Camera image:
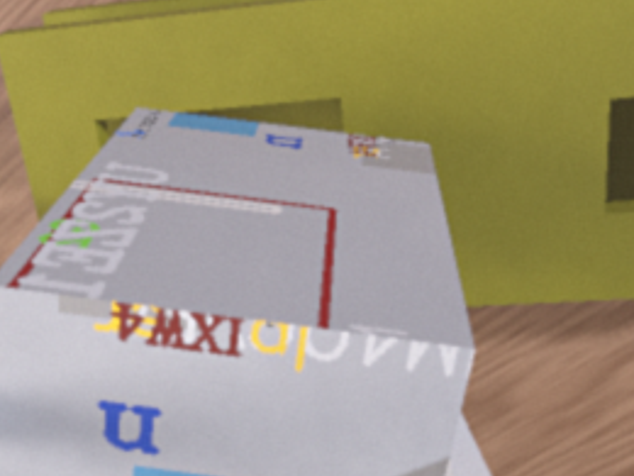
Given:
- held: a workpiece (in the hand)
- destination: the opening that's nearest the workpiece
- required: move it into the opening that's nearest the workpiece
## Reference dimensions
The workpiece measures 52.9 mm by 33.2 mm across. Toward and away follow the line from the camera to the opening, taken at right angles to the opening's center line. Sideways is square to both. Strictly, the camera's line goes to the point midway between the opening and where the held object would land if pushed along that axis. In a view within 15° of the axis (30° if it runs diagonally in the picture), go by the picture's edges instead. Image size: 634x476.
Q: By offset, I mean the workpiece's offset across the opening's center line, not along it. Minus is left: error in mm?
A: 10.9 mm
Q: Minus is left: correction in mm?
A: -10.9 mm
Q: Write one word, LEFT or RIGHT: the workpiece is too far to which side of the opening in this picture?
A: RIGHT
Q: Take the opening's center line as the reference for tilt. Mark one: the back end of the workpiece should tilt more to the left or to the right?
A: left
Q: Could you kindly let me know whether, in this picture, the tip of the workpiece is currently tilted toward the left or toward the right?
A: The tip is tilted toward the left.
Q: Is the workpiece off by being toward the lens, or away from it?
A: Toward the lens, 11.2 mm.
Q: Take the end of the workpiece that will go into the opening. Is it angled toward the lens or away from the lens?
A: Away from the lens
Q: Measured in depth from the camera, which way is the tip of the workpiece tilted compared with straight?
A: Away from the camera
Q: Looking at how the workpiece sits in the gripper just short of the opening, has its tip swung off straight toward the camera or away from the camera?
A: Its tip has swung 2° away from the camera.
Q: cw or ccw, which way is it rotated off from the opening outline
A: cw
